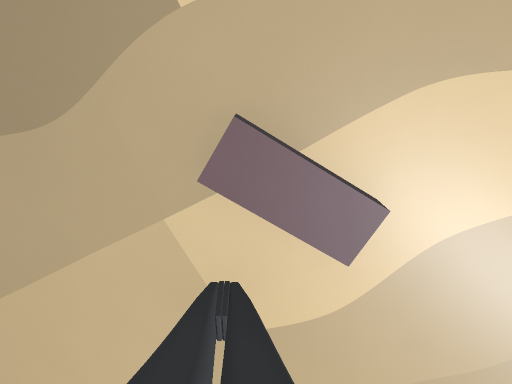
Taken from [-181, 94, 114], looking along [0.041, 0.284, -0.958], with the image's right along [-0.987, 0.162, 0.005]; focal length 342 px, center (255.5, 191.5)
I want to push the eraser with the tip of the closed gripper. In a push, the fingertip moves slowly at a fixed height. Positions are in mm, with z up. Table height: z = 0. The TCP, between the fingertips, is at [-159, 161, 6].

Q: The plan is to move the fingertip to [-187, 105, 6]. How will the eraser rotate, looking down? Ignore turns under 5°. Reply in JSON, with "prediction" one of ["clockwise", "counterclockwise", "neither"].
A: {"prediction": "clockwise"}
